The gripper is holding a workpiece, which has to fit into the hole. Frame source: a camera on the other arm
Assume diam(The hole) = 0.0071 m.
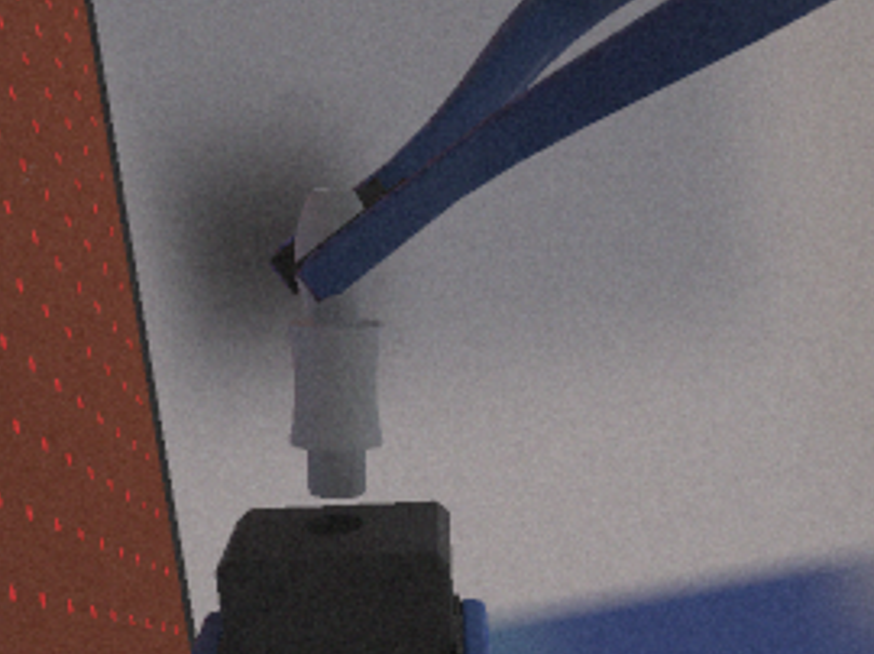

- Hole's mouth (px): x=331, y=524
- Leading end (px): x=337, y=492
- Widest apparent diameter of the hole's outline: 62 px
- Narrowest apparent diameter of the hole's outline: 20 px
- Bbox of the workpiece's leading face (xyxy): [308, 485, 365, 499]
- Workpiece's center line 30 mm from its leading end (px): x=333, y=221
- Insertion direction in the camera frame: [0.03, 0.93, 0.37]
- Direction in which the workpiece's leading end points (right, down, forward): [-0.03, 0.95, 0.31]
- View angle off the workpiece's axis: 76 deg
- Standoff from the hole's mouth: 2.9 mm
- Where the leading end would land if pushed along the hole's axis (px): x=338, y=516
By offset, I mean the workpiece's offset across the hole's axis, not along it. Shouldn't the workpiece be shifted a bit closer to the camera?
Yes
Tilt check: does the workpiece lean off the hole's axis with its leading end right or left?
Left
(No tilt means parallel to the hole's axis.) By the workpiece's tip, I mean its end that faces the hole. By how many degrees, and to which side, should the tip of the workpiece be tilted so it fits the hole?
4° to the right
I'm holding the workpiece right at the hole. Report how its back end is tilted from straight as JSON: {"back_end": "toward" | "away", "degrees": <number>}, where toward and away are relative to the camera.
{"back_end": "away", "degrees": 3}
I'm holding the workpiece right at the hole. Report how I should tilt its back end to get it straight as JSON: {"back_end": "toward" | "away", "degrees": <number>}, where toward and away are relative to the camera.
{"back_end": "toward", "degrees": 3}
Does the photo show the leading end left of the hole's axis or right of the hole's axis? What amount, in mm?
Right, 0.9 mm
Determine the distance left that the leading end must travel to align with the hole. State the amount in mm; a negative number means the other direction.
0.9
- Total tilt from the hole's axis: 5 deg
